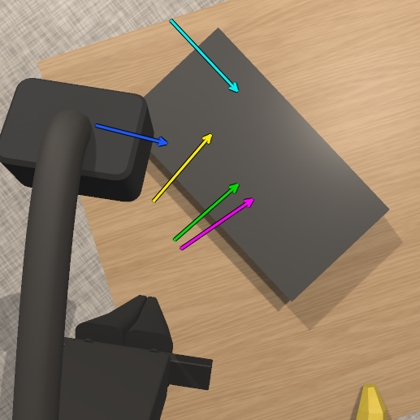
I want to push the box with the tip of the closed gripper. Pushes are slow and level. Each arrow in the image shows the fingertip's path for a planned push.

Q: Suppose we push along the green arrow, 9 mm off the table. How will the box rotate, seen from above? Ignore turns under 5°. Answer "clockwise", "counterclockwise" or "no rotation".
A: no rotation
